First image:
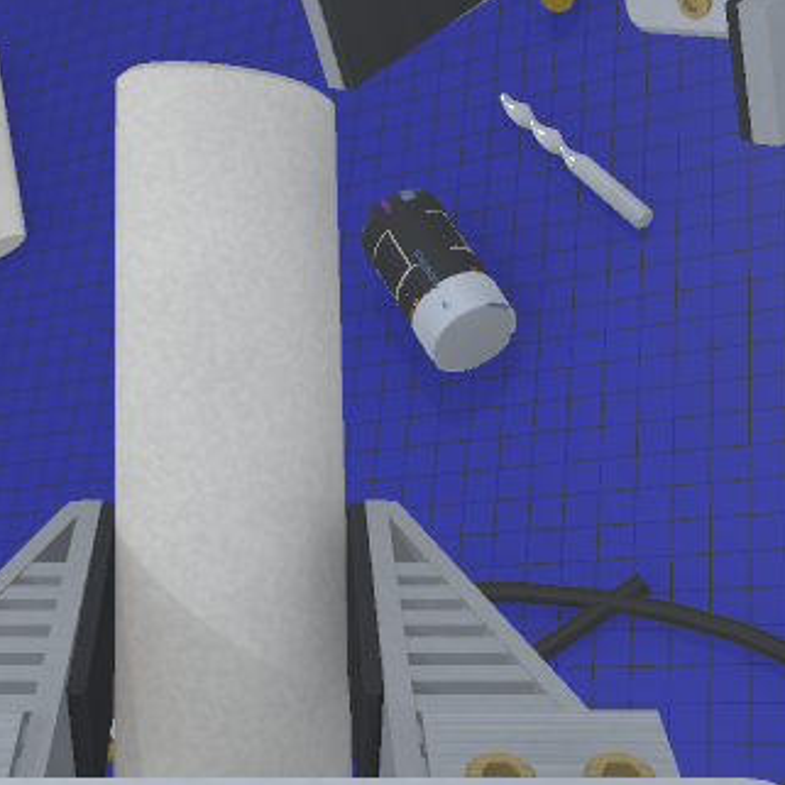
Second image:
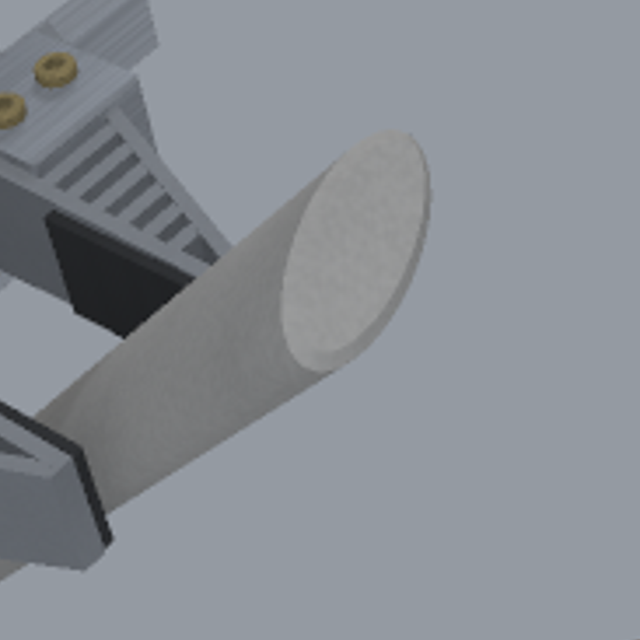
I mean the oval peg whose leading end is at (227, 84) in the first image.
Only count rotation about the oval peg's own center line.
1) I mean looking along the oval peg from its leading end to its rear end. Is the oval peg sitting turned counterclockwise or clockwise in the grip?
counterclockwise
